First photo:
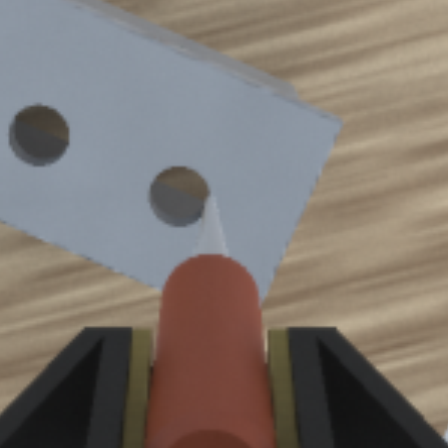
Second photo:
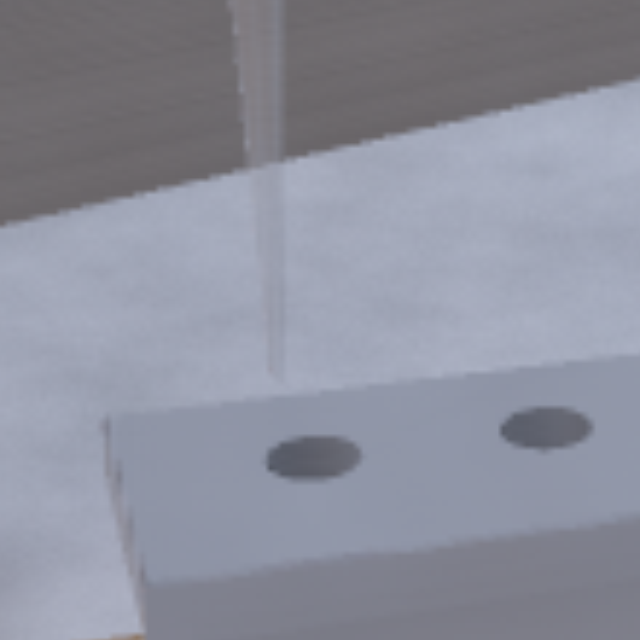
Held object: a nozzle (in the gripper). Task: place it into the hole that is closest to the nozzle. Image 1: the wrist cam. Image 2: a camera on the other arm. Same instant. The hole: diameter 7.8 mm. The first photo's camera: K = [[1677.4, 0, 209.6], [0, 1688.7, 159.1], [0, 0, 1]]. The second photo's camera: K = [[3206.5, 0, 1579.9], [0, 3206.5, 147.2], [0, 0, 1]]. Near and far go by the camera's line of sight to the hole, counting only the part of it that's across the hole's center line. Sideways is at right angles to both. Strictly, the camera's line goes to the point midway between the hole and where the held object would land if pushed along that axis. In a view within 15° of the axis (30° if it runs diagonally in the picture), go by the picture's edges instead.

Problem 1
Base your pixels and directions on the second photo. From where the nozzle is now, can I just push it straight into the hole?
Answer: Not yet. Move the nozzle 2.7 mm right and 3.2 mm away from the camera. Then push it straight in.
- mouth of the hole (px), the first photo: [179, 196]
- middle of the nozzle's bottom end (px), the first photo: [210, 199]
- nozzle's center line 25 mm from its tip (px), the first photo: [210, 244]
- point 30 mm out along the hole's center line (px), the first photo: [174, 245]
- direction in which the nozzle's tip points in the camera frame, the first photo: [0.00, -0.17, 0.99]
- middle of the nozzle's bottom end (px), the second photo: [276, 379]
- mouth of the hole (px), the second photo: [313, 457]
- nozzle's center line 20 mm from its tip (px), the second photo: [265, 159]
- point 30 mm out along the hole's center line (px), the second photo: [301, 136]
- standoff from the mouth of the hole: 9.4 mm
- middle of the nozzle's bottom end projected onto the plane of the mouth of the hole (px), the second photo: [280, 478]
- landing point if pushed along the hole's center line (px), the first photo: [210, 186]
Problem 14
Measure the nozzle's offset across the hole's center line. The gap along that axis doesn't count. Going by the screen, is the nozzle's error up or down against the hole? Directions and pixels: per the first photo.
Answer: The error is up on the screen.
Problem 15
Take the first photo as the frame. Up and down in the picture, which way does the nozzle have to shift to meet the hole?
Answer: Down
